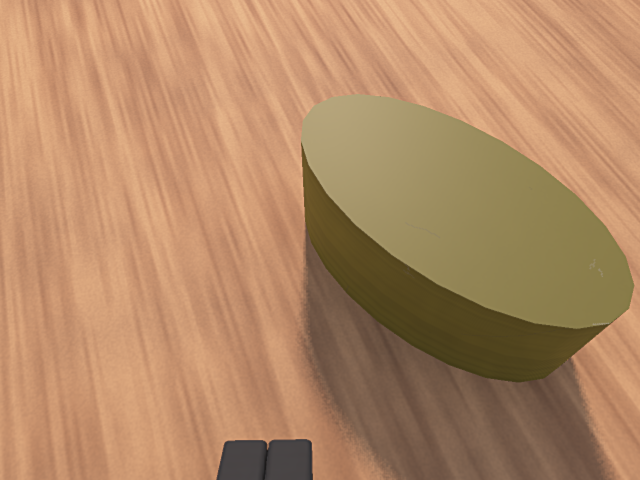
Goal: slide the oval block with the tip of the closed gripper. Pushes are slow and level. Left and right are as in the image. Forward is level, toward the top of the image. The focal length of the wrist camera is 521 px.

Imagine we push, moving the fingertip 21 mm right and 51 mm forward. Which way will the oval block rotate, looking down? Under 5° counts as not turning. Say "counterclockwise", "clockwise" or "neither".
clockwise

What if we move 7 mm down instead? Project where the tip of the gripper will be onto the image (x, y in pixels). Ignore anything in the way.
(272, 468)

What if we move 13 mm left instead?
(202, 463)
